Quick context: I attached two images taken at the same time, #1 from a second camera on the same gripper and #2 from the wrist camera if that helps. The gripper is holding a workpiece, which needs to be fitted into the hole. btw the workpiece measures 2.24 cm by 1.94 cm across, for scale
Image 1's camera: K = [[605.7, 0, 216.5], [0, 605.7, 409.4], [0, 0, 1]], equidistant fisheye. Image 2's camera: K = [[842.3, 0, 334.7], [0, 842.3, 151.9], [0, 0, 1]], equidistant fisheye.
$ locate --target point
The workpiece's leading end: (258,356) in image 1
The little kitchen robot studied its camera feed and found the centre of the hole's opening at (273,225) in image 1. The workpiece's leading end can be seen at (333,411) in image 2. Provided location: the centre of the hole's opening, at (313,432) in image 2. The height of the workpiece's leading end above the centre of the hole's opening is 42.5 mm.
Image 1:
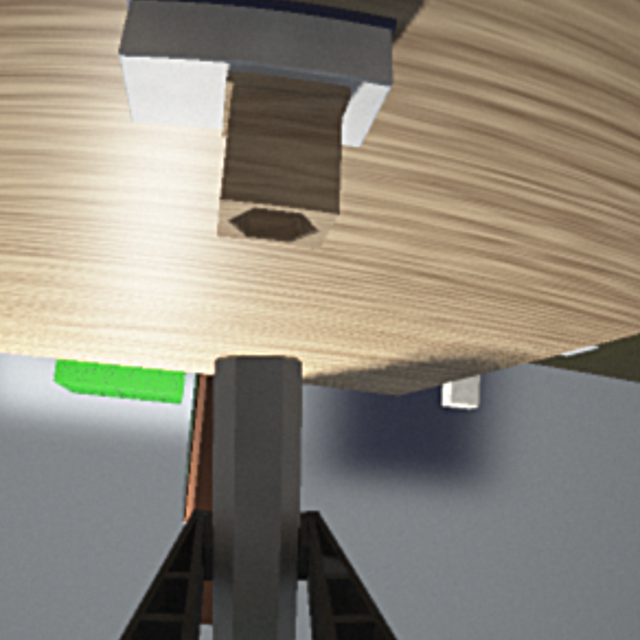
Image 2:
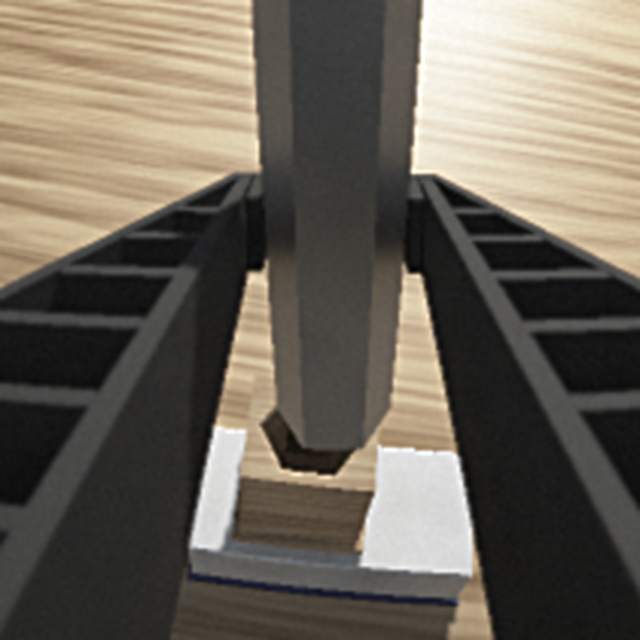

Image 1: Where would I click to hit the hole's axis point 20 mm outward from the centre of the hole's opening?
(268,290)
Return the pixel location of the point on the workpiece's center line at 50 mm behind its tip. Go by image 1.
(255,550)
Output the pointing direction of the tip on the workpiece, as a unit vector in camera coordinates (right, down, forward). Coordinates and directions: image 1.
[0.01, -1.00, -0.04]
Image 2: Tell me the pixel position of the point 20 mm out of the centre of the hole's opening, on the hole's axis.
(319,393)
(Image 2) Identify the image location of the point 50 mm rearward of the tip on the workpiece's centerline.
(335,224)
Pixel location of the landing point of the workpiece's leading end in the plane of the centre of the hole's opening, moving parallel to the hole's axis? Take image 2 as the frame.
(317,493)
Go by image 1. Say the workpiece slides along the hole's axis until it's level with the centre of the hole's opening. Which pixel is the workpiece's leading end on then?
(271,202)
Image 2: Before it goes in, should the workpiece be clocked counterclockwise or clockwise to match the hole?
clockwise
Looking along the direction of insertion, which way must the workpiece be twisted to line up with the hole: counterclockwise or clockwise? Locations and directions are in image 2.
clockwise
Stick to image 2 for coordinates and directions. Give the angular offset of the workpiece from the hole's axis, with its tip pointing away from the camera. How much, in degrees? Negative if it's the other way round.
-6
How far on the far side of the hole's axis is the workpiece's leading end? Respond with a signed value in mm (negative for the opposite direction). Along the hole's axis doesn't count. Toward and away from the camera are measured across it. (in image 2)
-16.6
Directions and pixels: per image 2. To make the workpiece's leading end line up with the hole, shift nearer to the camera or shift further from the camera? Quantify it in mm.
further, 16.6 mm
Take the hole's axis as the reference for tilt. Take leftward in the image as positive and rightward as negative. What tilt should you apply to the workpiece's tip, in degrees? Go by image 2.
6°
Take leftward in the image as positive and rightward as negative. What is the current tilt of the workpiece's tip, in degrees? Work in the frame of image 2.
-6°
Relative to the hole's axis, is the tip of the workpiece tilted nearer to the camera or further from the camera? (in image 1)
nearer
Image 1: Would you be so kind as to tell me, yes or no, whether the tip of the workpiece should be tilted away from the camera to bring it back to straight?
Yes
